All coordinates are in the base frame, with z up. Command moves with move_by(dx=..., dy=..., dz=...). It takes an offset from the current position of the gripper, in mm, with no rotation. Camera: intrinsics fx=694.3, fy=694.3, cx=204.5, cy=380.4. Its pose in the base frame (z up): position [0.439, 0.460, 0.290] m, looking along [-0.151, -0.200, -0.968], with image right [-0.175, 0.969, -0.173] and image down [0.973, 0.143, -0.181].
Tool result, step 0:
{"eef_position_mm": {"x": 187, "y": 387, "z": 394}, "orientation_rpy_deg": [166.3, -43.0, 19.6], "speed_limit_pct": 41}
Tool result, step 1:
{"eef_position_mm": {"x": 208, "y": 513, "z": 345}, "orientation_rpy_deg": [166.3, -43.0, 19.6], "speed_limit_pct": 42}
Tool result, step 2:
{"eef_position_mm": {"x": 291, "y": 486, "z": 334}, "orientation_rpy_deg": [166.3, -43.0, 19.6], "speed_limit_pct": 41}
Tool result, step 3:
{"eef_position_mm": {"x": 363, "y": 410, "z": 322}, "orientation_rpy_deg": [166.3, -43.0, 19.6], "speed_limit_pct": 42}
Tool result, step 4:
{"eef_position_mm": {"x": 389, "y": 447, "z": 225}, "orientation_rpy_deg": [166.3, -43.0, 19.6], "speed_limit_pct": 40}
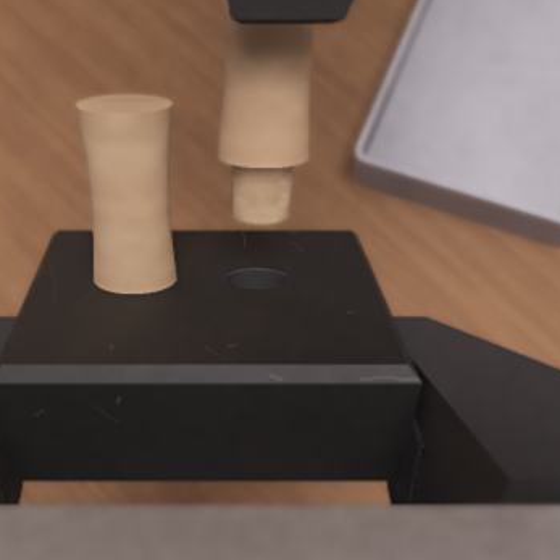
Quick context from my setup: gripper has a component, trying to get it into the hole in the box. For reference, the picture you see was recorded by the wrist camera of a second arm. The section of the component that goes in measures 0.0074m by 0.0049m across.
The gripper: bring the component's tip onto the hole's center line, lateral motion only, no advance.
move_by(dx=0, dy=0, dz=0)
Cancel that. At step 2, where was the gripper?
{"x": 291, "y": 486, "z": 334}
